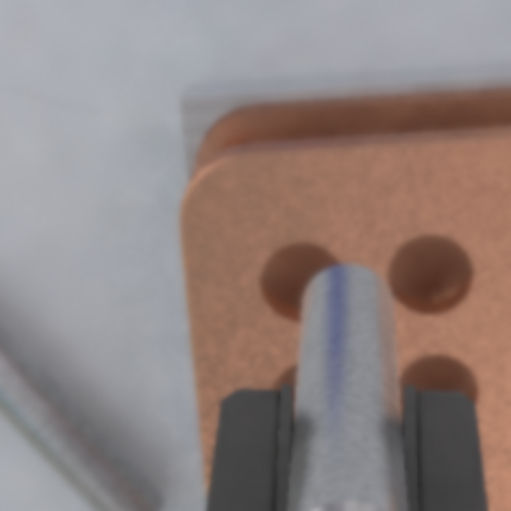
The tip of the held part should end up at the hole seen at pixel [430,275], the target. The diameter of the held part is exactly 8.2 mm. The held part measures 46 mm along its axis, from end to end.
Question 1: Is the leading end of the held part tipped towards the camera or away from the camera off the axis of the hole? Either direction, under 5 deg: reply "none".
none

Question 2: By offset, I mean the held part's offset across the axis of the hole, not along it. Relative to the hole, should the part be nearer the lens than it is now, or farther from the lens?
Farther

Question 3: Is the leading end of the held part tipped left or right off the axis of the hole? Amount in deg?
0 deg

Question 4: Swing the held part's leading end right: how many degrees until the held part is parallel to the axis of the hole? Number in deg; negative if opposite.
0
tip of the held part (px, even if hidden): (348, 305)
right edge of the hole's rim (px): (473, 272)
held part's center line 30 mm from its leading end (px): (347, 451)
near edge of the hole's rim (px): (428, 234)
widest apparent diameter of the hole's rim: 86 px
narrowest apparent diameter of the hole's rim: 80 px
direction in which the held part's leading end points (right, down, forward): [0.03, -0.33, 0.94]
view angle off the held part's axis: 21 deg
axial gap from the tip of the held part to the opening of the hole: 33.3 mm
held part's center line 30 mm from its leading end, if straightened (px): (346, 450)
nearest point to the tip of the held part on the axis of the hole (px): (445, 399)
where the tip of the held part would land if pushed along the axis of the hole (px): (349, 195)
